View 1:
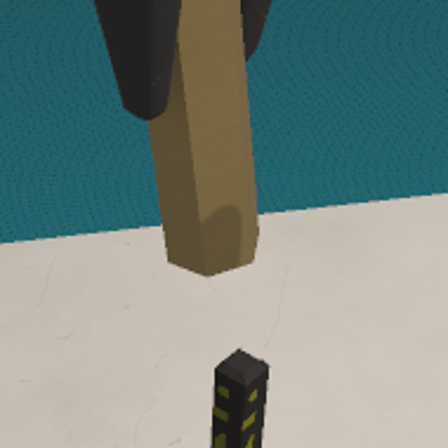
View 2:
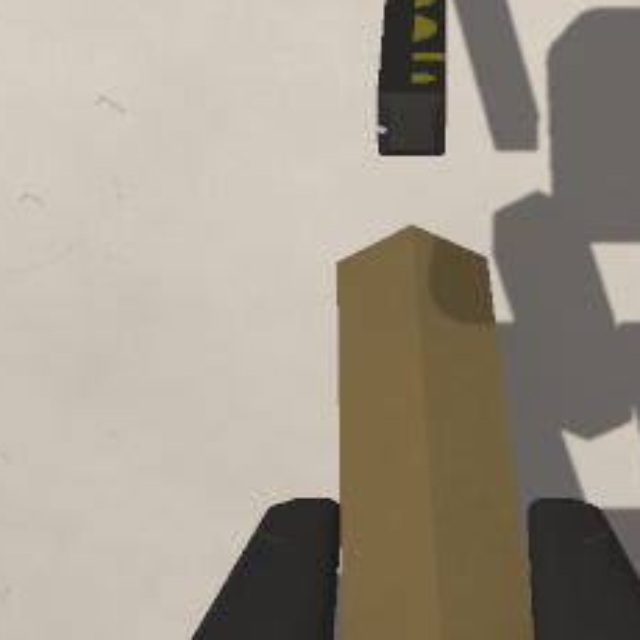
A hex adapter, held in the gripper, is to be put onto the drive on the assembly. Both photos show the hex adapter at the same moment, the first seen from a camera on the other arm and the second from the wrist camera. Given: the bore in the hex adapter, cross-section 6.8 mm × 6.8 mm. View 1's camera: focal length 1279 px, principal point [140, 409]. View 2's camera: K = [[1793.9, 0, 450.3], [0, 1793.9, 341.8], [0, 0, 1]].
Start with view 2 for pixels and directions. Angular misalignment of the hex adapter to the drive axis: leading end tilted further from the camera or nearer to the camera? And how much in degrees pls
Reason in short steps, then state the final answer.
If it were straight, the hex adapter would be seen about 30° from end-on
It's seen about 38° from end-on
Its rear end leans 38 - 30 = 8° further from the camera, so its leading end points nearer to the camera
=> 8° nearer
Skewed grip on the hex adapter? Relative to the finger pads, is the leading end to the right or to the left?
left
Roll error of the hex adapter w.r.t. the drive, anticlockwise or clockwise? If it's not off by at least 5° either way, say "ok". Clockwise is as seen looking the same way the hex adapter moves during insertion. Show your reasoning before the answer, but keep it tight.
Across its leading end, its midline runs from [338, 294] to [486, 289]
Matched to the drive, that would run from [338, 294] to [486, 289]
So it's rolled about 0°
=> ok
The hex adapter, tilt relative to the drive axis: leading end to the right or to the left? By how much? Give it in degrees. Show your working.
Leading end at [412, 292]
30 mm back along its center line: [429, 544]
If it were straight, that would be at [404, 505]
The difference has a component of 26.5 px to the right
At about 13.95 px/mm, that's 26.5 / 13.95 = 1.9 mm
Its rear end leans asin(1.9 / 30) = 4° that way, so its leading end points to the left
=> 4° left
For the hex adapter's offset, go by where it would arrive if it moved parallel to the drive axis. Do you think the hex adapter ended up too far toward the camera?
No
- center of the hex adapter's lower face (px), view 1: [214, 249]
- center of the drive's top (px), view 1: [242, 361]
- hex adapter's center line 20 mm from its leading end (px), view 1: [200, 129]
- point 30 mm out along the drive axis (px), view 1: [255, 200]
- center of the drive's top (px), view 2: [411, 130]
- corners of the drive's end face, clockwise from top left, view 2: [382, 104], [439, 104], [439, 155], [383, 155]
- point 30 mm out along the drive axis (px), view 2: [404, 294]
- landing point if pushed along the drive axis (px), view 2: [416, 192]
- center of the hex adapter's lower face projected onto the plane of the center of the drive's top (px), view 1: [208, 345]
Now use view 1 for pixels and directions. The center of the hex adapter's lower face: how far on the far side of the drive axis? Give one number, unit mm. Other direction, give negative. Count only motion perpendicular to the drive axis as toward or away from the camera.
3.4
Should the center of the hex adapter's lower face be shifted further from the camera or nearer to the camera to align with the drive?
nearer
